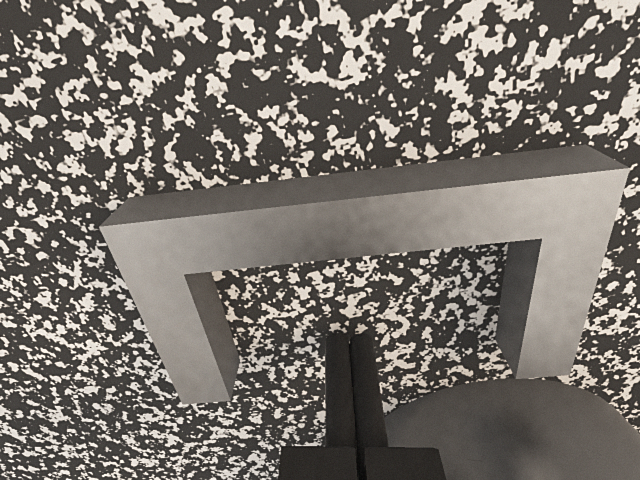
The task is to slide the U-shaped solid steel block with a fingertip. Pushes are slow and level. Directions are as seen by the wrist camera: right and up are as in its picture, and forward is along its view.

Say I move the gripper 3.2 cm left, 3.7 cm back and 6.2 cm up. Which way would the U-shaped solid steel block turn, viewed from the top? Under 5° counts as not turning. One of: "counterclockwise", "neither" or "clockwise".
clockwise
